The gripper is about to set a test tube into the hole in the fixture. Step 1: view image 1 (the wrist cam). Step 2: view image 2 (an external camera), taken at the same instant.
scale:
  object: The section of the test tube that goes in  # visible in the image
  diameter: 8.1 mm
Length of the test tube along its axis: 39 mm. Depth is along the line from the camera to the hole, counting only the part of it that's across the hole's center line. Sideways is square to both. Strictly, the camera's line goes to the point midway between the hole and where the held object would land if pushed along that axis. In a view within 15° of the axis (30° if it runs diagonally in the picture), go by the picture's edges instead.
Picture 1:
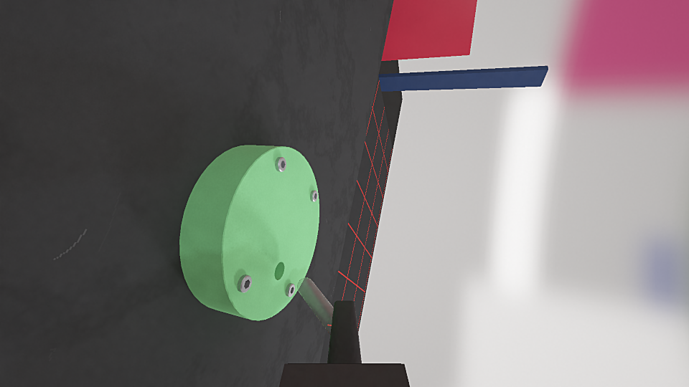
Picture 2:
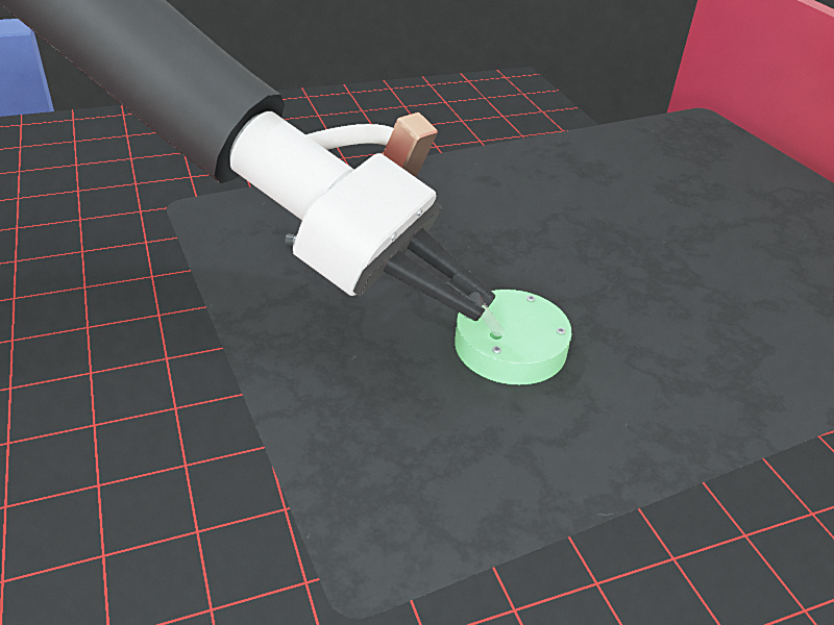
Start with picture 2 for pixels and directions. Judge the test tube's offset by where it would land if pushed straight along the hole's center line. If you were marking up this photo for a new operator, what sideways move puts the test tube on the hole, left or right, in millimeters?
Left, 3.0 mm
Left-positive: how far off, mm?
-3.0 mm
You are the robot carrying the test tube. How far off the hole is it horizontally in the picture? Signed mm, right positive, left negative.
+3.0 mm
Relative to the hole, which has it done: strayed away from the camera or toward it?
toward
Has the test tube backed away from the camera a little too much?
No
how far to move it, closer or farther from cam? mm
farther, 8.0 mm
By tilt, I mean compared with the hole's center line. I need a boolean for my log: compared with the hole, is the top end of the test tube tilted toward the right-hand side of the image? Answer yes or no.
no
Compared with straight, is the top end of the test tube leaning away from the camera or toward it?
Toward
